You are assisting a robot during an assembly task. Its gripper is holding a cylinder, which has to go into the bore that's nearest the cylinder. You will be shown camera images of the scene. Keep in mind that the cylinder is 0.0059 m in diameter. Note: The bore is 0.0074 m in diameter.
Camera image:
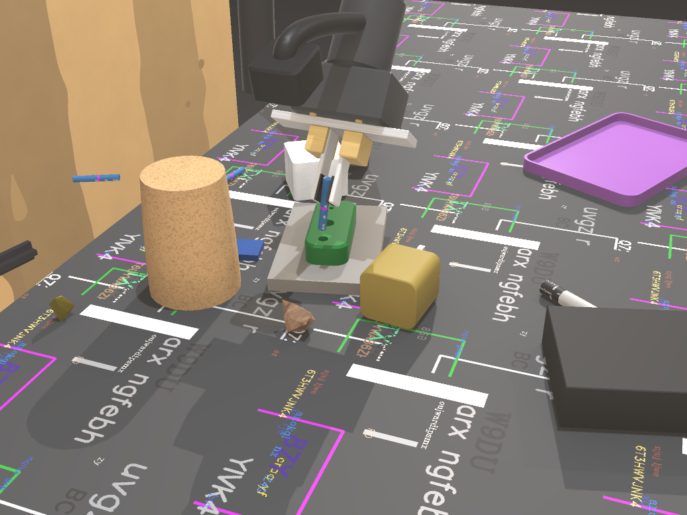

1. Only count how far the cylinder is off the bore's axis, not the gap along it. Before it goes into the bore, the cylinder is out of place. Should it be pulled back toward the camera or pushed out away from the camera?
Pushed out
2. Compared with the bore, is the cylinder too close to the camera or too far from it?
Too close
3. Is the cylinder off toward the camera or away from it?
toward
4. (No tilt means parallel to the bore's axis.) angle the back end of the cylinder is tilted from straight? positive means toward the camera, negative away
+3°
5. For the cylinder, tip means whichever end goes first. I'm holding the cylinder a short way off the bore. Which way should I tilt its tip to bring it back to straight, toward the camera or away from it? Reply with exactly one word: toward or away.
toward
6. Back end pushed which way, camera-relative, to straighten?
Away from the camera.
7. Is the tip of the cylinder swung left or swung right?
It's swung left.
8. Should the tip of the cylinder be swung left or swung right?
It should be swung right.
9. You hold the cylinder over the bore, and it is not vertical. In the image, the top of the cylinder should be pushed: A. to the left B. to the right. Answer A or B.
A
